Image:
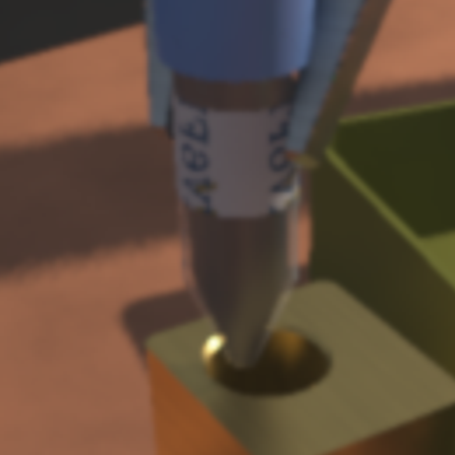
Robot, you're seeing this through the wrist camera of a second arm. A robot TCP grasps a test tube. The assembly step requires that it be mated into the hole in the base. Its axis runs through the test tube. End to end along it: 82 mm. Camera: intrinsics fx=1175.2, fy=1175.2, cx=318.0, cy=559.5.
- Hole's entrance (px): (267, 358)
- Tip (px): (242, 360)
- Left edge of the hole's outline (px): (207, 359)
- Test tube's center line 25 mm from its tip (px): (240, 258)
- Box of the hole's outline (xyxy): [207, 325, 328, 394]
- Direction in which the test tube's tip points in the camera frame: [-0.02, 0.72, 0.69]
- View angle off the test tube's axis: 55.7 deg
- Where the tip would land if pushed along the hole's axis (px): (242, 363)
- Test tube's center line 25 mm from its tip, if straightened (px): (240, 258)
